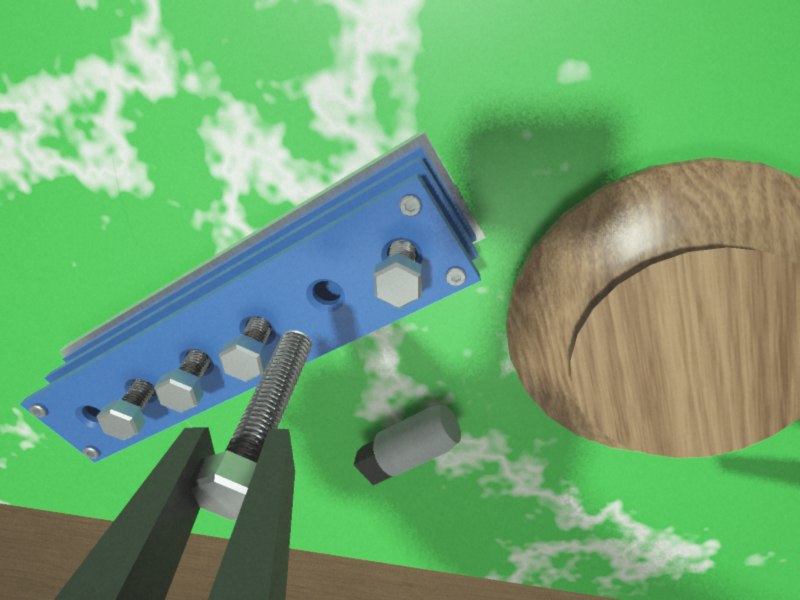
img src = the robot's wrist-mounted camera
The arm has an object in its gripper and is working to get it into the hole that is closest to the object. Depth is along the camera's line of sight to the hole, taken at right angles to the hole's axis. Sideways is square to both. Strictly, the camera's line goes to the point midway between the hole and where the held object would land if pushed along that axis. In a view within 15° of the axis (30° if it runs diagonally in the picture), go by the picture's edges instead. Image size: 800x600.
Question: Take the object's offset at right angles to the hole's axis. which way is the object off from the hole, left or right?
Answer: left

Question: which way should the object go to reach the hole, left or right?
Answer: right

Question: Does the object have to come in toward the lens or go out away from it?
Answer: out

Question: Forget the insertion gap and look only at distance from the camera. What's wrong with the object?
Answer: Too close to the camera.

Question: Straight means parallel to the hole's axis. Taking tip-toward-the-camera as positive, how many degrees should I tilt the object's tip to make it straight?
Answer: -6 degrees

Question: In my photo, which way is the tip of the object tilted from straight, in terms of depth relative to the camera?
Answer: Toward the camera

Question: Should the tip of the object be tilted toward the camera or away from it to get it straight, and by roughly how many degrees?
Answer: Away from the camera, 6°

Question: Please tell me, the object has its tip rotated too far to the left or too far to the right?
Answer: Too far to the right.

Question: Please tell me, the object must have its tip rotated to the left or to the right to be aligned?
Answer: To the left.
